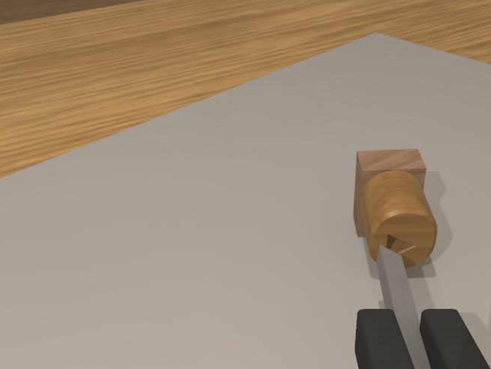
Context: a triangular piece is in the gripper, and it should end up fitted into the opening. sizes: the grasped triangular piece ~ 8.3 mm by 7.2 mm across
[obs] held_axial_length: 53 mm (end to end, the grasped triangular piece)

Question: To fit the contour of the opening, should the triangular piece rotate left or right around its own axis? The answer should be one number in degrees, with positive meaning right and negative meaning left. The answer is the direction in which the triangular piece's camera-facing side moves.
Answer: -3

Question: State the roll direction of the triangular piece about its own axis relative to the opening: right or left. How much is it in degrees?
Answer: Right, 3°

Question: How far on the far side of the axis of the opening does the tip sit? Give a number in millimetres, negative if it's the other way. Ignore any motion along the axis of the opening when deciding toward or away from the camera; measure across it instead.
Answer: -7.5

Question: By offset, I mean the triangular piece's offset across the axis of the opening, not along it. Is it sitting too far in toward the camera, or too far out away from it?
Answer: Too far in toward the camera

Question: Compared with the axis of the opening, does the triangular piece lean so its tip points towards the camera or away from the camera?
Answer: Away

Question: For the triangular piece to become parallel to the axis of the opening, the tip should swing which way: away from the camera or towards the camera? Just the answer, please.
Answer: Towards

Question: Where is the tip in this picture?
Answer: (385, 254)

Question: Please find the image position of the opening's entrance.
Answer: (396, 247)

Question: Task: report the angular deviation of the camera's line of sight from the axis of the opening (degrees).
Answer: 44°

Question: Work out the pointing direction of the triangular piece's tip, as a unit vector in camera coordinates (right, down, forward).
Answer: [0.02, -0.56, 0.83]

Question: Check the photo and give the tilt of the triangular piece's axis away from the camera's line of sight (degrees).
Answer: 42°

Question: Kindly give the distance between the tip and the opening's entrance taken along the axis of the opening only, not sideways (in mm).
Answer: 9.8 mm

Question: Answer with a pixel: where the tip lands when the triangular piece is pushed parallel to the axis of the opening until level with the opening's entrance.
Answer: (380, 233)
